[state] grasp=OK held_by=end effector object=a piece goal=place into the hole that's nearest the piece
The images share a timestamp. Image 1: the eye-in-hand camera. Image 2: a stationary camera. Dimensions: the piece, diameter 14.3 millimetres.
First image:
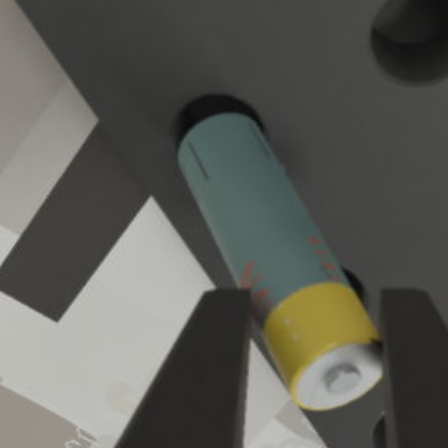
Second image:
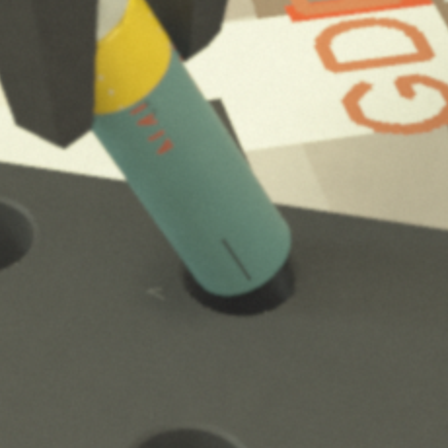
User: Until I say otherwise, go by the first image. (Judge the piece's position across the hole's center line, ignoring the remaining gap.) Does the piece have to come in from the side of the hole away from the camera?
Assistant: No

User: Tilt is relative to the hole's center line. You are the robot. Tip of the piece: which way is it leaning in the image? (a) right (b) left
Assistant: b

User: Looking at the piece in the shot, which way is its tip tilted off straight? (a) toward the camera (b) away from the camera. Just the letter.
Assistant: a

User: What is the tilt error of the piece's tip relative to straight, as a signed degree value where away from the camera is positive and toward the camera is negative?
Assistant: -10°
